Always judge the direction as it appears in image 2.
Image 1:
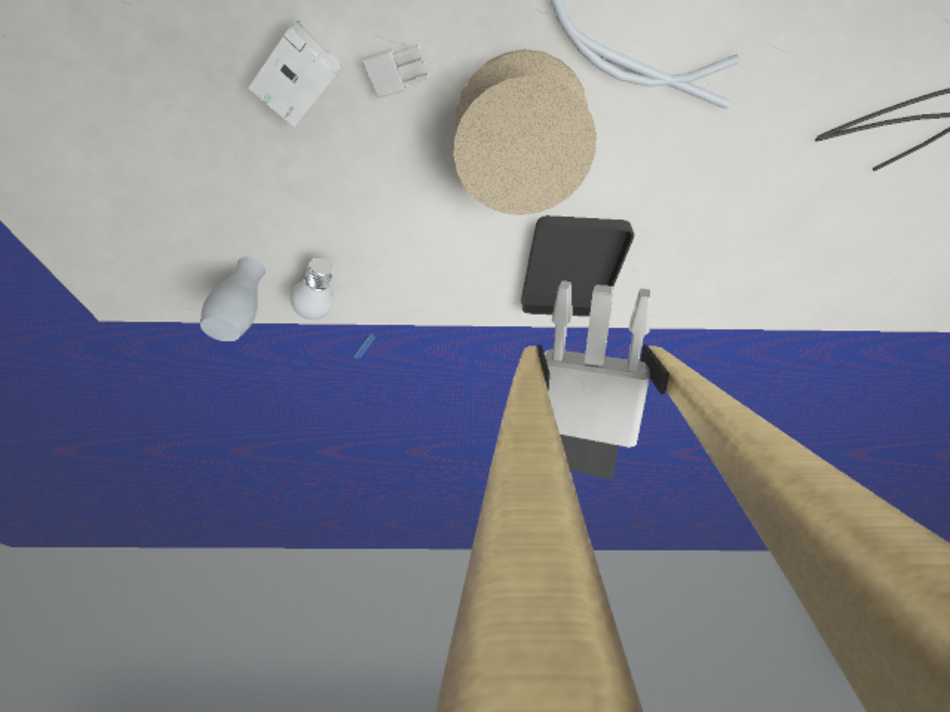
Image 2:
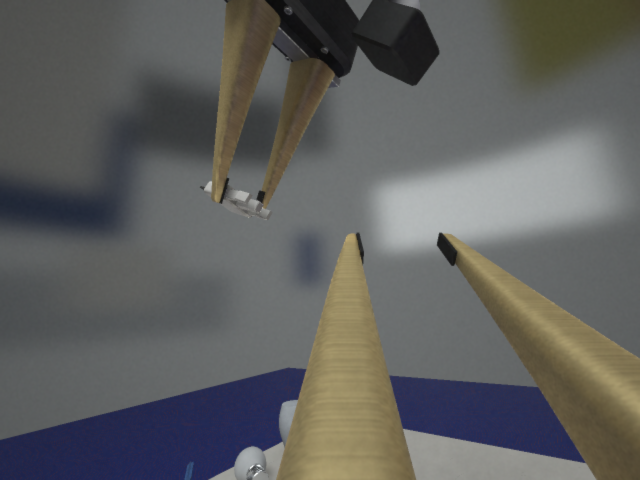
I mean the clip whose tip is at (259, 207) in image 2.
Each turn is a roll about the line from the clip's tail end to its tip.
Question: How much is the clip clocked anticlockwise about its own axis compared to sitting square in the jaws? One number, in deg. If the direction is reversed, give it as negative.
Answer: -18
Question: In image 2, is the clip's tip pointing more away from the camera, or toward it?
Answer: toward
